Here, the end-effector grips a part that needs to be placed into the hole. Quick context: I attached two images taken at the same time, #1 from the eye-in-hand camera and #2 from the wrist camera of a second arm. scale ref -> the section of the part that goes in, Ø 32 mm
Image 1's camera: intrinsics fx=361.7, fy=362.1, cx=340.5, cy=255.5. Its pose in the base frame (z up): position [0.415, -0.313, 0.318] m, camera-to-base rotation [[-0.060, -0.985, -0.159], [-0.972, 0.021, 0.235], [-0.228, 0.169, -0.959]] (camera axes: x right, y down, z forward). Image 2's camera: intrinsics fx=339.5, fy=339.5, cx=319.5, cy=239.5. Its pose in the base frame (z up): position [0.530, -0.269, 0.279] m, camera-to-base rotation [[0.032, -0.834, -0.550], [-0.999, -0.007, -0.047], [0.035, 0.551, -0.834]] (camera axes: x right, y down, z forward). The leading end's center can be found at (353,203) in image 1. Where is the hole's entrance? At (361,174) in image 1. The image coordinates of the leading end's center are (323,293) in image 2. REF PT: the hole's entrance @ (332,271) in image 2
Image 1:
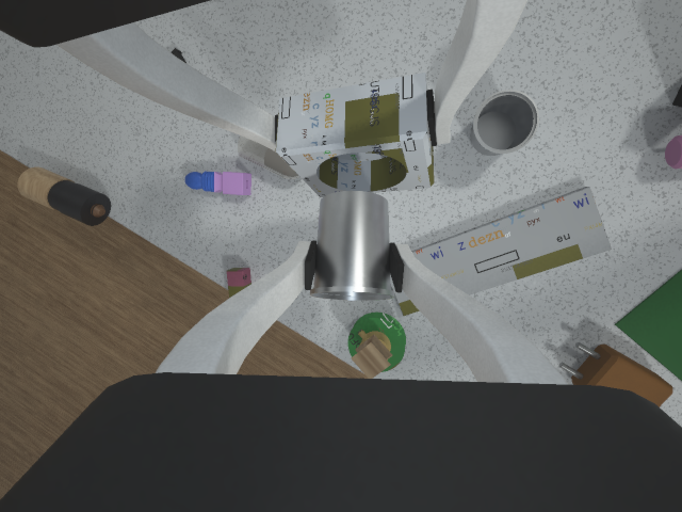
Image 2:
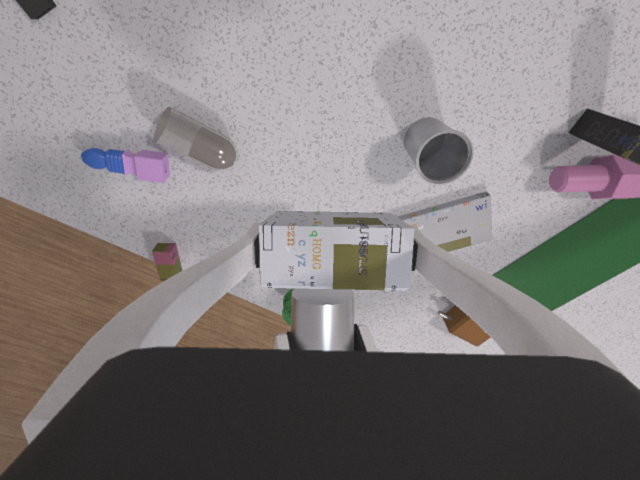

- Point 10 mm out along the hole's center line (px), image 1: (360,195)
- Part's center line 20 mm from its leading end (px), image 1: (353,245)
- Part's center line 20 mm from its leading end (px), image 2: (322,329)
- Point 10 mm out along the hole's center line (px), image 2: (331,291)
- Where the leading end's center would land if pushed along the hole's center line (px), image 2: (323,269)
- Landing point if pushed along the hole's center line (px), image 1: (354,178)

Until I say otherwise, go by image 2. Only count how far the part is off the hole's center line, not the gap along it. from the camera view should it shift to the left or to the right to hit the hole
to the right

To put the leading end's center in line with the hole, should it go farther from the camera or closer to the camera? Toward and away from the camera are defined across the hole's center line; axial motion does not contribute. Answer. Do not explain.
Closer
